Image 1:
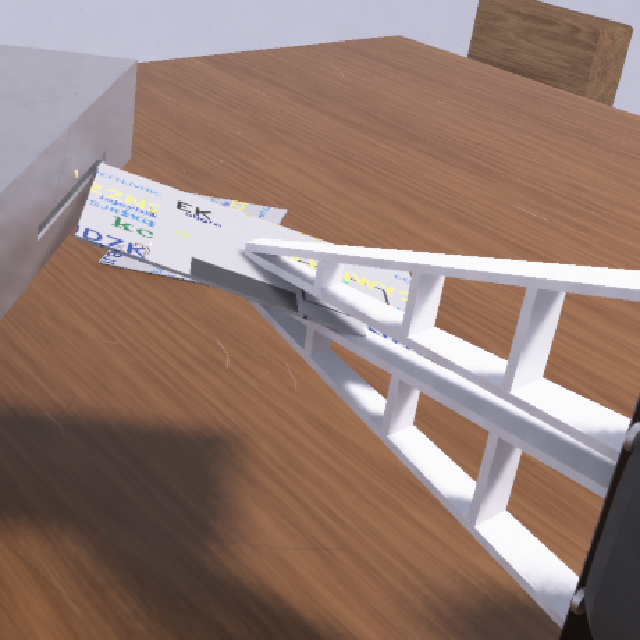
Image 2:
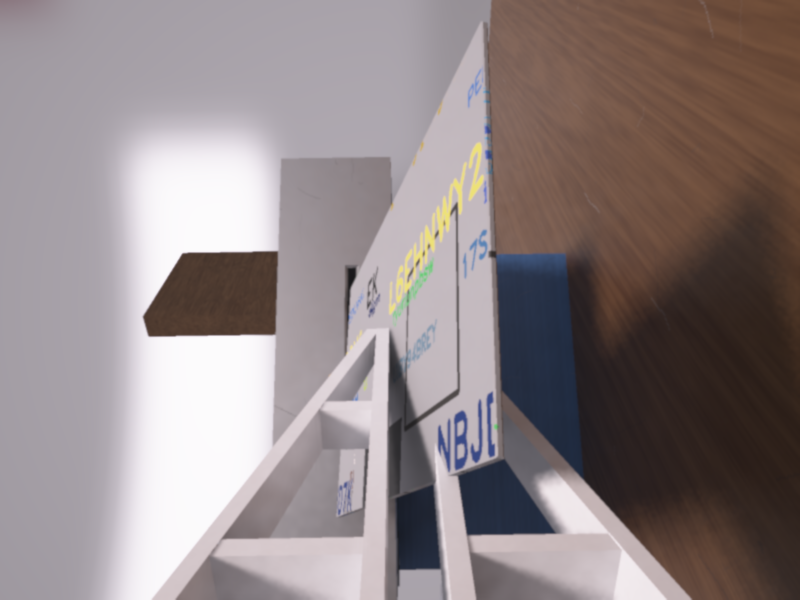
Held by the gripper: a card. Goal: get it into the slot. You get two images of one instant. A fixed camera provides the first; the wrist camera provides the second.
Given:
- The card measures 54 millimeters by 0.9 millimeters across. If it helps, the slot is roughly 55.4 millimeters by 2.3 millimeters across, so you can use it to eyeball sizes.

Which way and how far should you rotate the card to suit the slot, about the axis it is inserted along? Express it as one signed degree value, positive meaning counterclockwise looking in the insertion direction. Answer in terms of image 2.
+3.7°
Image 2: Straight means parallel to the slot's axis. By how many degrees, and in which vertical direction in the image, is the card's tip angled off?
8.9° down
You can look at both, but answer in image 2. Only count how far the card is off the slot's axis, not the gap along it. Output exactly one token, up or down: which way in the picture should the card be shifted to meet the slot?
up
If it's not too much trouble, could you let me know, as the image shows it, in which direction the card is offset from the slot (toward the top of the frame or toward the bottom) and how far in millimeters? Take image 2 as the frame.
Toward the bottom of the frame, 4.6 mm
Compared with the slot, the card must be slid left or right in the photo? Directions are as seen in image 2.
Right
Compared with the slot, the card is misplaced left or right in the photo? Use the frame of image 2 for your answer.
Left
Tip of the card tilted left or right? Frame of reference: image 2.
Left
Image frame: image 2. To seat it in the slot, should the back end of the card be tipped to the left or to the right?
left
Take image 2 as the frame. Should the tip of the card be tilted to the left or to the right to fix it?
The tip should be tilted to the right.
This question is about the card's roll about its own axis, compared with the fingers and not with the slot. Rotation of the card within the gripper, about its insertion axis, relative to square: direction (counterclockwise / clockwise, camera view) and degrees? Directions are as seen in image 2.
clockwise, 2.5°
